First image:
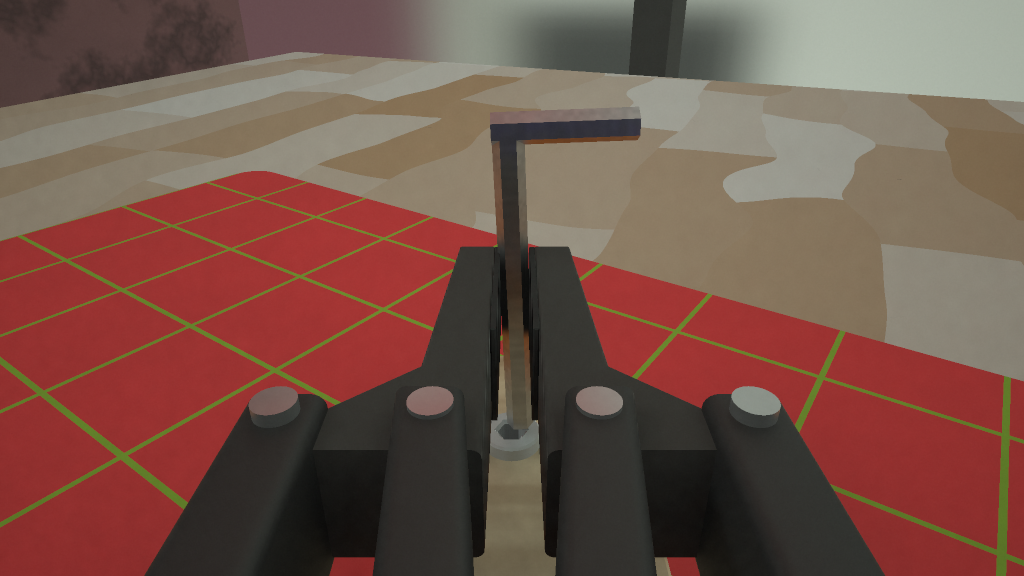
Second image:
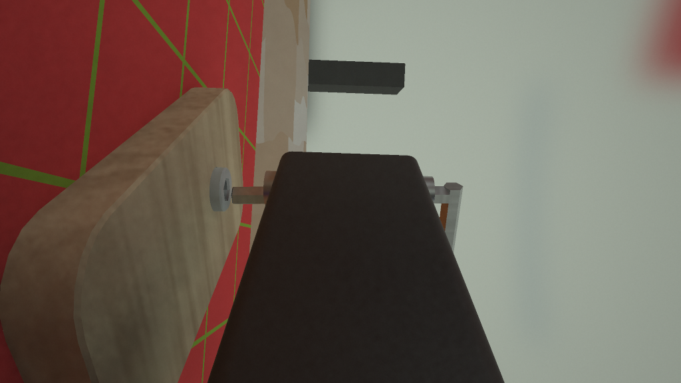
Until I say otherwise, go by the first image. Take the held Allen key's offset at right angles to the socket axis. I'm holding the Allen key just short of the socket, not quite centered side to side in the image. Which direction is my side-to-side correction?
Leftward.
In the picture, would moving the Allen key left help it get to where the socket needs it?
Yes
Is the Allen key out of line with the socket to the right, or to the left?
right
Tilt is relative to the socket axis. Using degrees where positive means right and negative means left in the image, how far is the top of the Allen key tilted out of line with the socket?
-2°
